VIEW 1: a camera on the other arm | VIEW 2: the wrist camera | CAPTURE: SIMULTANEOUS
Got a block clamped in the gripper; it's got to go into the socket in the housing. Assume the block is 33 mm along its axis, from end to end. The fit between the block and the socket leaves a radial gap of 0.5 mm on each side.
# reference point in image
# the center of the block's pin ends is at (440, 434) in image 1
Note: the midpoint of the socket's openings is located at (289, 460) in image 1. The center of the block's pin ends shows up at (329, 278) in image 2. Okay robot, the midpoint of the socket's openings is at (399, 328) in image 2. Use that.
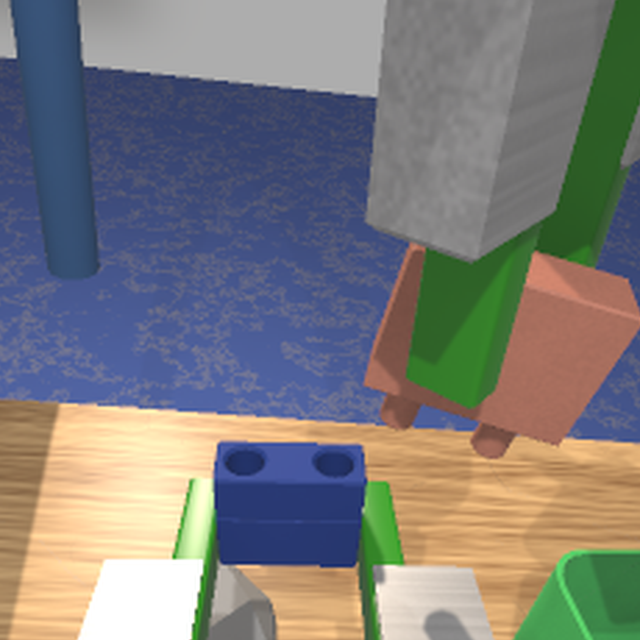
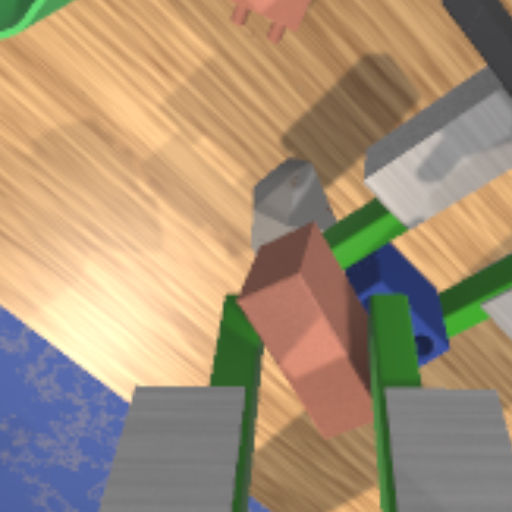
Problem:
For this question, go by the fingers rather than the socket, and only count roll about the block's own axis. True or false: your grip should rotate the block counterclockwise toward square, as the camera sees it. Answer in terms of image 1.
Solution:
False

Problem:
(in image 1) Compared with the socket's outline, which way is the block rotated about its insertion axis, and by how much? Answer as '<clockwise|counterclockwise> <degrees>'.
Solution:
clockwise 12

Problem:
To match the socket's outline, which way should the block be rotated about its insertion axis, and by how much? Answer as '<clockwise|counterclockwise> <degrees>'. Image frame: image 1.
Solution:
counterclockwise 12

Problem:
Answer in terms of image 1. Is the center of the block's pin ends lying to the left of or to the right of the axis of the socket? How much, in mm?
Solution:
26 mm right

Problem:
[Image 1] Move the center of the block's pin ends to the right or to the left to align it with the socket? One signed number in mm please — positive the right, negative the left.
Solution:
-26

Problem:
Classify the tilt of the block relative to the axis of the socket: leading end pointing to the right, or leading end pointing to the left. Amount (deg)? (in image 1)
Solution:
11° left

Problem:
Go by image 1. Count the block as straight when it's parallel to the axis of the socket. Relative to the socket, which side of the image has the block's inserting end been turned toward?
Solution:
Left

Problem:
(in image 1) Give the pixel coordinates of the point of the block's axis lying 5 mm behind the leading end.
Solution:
(451, 412)

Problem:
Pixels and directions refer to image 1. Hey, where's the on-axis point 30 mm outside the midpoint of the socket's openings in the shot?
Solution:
(292, 315)

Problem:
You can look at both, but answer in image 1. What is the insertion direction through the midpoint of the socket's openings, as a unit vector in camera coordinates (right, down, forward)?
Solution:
[0.00, 0.76, 0.66]

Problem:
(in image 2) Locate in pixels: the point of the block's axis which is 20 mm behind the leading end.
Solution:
(319, 325)

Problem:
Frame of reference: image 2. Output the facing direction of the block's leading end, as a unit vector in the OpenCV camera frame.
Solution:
[0.12, -0.43, 0.90]

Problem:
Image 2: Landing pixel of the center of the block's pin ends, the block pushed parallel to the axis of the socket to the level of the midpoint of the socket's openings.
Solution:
(329, 259)

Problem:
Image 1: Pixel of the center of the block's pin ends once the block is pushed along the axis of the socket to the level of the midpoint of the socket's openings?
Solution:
(433, 465)
